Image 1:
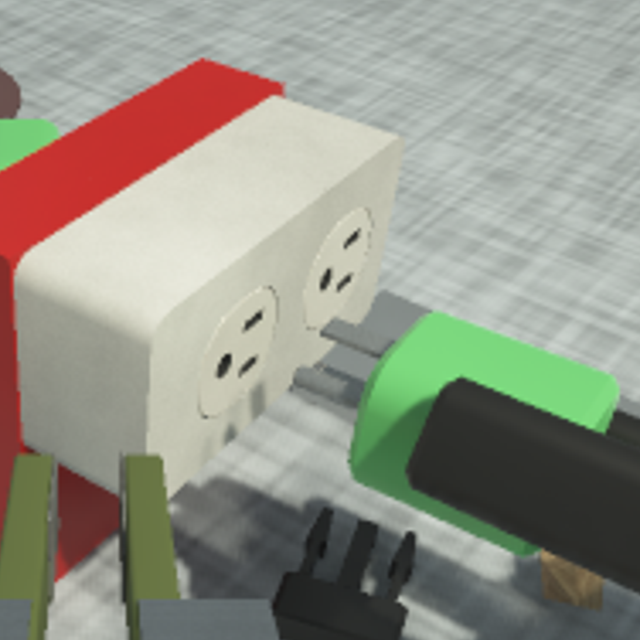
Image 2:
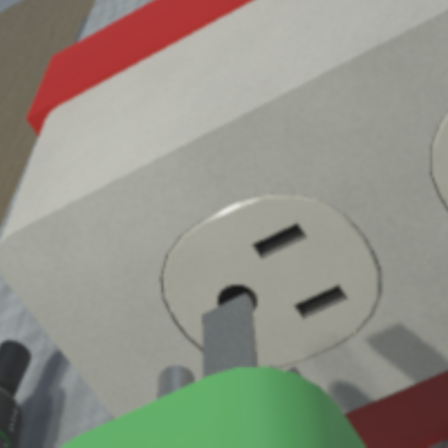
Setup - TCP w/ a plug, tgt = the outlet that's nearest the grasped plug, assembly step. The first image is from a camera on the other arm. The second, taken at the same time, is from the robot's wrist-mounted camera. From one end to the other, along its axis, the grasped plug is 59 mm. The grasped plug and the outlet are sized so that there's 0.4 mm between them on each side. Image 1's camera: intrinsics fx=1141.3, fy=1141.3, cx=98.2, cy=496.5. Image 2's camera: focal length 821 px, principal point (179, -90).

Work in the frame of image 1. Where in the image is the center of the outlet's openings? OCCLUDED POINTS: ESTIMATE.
(238, 353)
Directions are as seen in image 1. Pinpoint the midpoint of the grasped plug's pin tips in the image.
(310, 361)
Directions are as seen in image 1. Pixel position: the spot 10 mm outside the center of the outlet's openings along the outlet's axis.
(275, 370)
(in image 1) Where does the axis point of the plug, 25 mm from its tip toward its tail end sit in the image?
(418, 405)
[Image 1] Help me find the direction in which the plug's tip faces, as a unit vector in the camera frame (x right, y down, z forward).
[-0.80, -0.41, 0.43]
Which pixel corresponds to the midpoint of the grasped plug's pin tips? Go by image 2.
(216, 358)
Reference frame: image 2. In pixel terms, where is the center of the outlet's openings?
(270, 285)
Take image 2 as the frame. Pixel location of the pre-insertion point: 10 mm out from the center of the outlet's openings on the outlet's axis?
(275, 337)
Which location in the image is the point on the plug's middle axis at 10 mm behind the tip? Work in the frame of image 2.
(218, 428)
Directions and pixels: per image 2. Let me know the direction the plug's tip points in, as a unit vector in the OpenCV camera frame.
[0.02, -0.27, 0.96]
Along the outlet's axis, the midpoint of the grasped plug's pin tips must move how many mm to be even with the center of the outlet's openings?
19.9 mm
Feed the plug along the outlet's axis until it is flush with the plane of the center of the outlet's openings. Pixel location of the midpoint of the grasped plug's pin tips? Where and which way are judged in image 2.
(216, 250)
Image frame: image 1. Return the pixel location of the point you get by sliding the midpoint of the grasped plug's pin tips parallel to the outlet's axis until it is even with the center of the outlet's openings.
(232, 327)
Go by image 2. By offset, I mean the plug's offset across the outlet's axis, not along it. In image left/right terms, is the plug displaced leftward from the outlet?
Yes
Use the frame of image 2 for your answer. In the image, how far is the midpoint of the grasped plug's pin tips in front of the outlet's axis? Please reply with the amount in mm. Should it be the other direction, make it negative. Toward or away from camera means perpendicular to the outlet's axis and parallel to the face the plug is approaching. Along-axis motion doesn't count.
+6.5
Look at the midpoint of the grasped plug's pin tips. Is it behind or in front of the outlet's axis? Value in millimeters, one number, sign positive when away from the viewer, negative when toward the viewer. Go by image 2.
-6.5
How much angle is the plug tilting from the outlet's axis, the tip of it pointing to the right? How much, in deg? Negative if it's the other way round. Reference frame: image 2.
-2
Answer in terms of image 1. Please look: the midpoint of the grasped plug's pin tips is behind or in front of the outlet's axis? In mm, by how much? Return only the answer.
in front, 9.0 mm
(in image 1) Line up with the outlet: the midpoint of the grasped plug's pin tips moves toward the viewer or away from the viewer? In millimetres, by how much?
away, 9.0 mm
